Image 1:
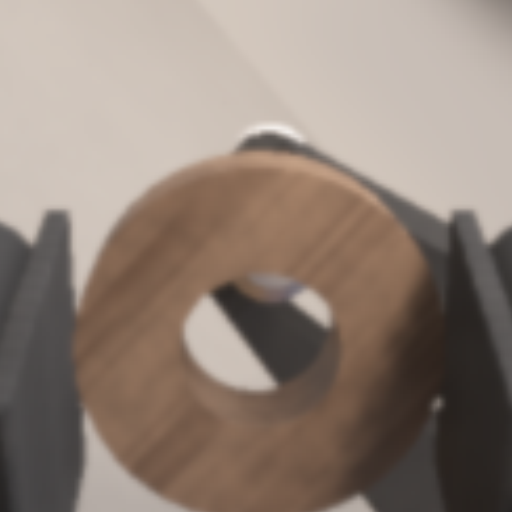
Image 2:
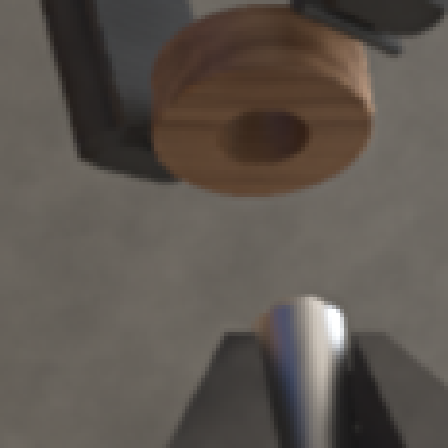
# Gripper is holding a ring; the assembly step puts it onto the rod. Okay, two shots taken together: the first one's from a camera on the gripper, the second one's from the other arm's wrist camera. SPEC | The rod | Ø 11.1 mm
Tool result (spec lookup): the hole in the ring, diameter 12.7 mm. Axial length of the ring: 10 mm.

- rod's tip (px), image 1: (273, 255)
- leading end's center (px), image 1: (256, 320)
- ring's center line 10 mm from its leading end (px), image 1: (261, 351)
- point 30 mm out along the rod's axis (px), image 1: (276, 327)
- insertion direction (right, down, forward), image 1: [0.00, -0.02, 1.00]
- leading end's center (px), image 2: (263, 138)
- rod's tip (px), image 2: (294, 311)
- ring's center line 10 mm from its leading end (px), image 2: (258, 78)
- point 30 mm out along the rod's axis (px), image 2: (271, 115)
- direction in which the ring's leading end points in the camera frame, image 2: [0.04, 0.90, -0.43]
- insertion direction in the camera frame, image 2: [0.06, 0.89, -0.46]
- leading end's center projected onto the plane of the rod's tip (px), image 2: (283, 316)
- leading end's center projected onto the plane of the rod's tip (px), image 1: (257, 256)

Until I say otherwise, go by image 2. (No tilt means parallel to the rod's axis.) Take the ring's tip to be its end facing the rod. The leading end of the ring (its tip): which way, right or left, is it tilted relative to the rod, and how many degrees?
Left, 2°

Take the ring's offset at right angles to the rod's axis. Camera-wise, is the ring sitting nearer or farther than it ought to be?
farther

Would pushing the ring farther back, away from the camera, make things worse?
Yes

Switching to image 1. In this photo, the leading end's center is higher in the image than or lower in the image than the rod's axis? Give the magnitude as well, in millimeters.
0 mm
